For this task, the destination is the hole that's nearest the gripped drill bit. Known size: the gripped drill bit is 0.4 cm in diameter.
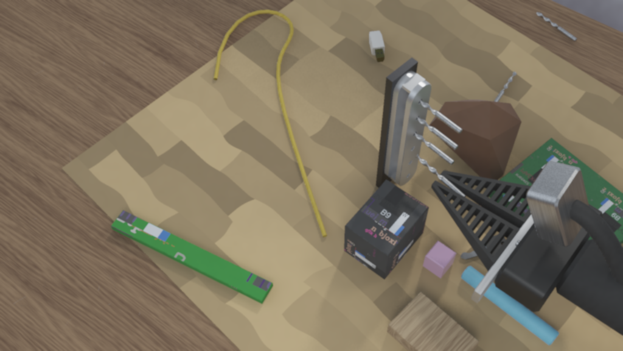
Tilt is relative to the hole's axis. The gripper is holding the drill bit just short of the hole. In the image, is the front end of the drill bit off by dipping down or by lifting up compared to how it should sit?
up
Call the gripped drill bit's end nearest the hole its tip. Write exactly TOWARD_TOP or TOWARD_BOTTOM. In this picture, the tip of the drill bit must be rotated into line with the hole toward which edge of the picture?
TOWARD_BOTTOM
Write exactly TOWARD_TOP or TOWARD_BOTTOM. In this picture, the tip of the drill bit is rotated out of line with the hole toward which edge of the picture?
TOWARD_TOP
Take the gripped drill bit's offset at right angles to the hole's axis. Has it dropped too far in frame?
Yes
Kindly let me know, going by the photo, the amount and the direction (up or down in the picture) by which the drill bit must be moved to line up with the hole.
Up, 2.7 mm
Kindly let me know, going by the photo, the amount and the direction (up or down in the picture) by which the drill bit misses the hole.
Down, 2.7 mm
